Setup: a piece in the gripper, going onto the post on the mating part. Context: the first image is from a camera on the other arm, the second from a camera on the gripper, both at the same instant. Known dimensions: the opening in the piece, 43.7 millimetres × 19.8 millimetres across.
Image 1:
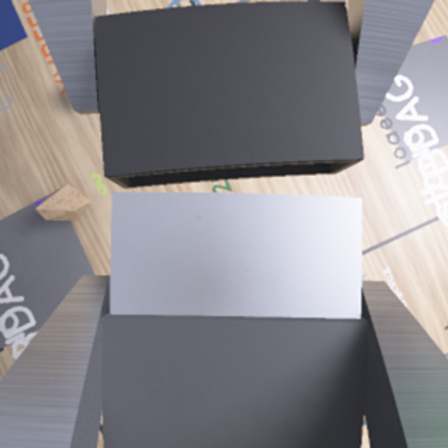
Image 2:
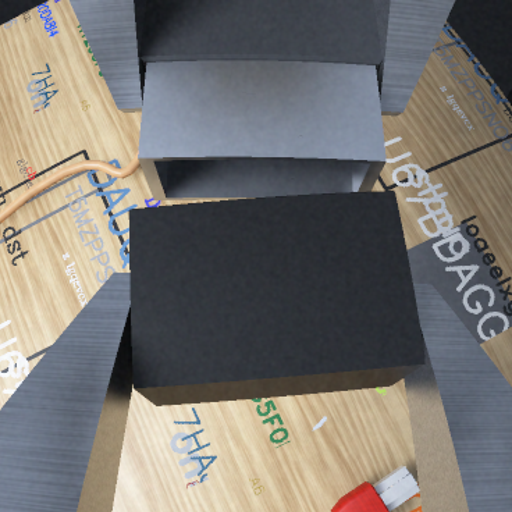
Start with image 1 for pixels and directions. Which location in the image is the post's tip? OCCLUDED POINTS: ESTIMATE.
(235, 201)
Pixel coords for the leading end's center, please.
(233, 173)
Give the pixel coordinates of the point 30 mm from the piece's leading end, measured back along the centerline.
(220, 32)
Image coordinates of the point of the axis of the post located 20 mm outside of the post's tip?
(236, 99)
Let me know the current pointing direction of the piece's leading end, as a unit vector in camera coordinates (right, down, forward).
[0.08, 0.98, 0.17]
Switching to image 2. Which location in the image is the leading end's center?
(262, 224)
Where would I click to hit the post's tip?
(261, 180)
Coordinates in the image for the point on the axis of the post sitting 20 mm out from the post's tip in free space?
(261, 284)
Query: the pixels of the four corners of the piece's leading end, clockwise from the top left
(128, 208), (394, 189), (369, 241), (150, 257)
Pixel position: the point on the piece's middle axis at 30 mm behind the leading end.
(277, 379)
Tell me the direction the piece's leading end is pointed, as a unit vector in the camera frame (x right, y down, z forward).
[-0.08, -0.97, 0.25]
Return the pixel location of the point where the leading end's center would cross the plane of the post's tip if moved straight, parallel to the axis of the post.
(261, 193)
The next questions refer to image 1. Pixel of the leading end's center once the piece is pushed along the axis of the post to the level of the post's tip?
(232, 206)
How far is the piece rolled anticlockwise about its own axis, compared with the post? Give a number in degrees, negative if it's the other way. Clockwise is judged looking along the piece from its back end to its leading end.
0
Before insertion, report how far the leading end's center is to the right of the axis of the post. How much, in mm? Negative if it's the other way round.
-0.5
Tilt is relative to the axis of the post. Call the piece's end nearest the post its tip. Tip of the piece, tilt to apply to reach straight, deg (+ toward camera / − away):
5°
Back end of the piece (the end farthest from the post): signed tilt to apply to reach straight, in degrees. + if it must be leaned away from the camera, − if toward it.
5°
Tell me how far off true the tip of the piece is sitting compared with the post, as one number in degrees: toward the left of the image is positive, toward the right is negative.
-5°
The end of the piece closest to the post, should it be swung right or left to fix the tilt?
It should be swung left.
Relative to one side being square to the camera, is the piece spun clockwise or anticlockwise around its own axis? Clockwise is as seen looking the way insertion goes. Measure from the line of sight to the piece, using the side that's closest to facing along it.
anticlockwise
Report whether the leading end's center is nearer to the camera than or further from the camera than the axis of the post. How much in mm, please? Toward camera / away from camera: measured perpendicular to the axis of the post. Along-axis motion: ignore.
further, 6.3 mm
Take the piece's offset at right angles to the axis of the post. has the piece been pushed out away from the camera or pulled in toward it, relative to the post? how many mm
pushed out away from the camera, 6.3 mm
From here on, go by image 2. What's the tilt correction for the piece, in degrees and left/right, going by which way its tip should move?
5° right
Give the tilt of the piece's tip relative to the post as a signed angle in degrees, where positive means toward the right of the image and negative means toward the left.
-5°
